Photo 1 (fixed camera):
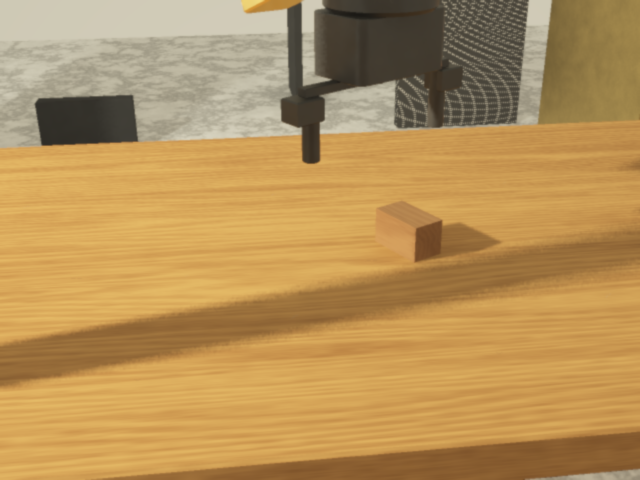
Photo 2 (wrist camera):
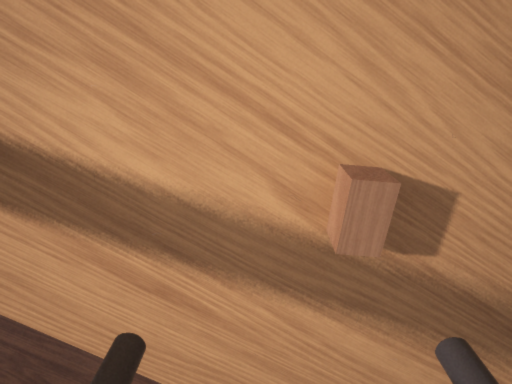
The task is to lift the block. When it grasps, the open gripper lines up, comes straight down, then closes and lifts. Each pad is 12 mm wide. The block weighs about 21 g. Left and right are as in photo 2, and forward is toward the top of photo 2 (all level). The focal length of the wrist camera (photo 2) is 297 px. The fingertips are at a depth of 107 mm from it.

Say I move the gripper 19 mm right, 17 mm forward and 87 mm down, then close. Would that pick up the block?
Yes.

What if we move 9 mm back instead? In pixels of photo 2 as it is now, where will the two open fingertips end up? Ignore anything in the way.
[149, 361] and [428, 366]

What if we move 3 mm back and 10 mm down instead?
[156, 327] and [418, 330]
